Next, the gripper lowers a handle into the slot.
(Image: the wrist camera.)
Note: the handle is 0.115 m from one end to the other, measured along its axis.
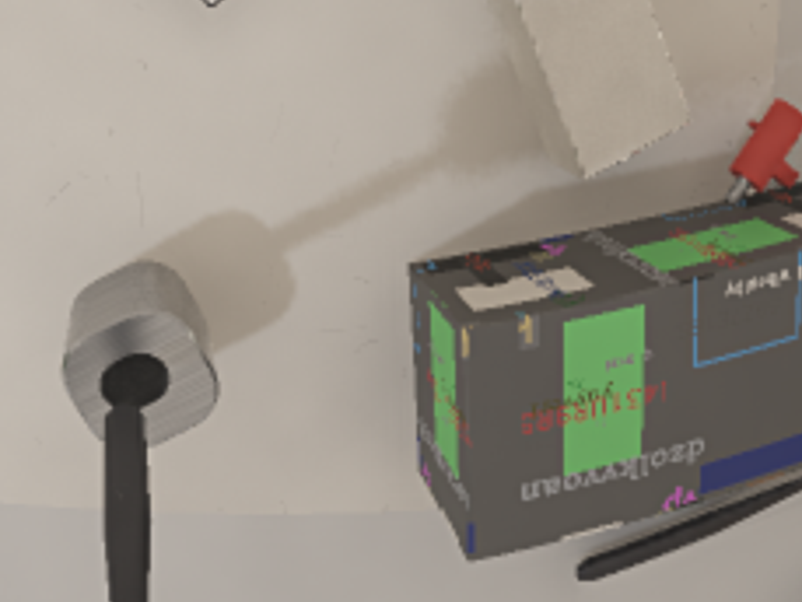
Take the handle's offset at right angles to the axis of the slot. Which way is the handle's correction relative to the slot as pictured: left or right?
Right
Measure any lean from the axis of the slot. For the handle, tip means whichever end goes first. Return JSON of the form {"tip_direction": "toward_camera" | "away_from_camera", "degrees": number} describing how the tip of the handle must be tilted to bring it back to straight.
{"tip_direction": "away_from_camera", "degrees": 1.9}
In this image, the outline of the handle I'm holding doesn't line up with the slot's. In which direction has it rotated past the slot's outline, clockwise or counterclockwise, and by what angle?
Clockwise, 23.0°.
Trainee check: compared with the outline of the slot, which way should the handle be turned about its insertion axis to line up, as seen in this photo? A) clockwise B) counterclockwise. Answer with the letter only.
B
